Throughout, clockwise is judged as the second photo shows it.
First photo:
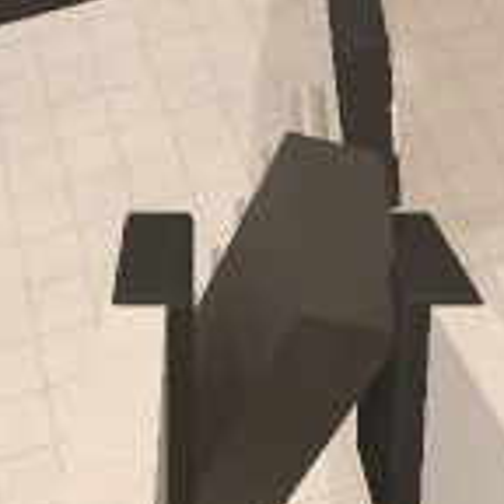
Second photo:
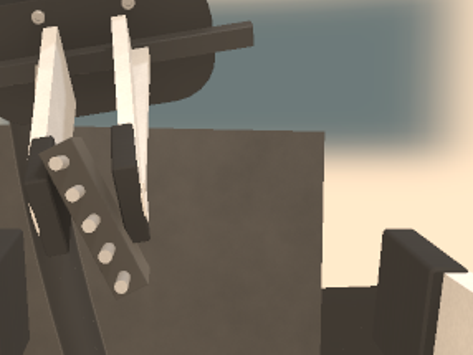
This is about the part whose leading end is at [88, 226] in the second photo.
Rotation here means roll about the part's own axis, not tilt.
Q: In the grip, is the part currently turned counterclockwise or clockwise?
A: counterclockwise
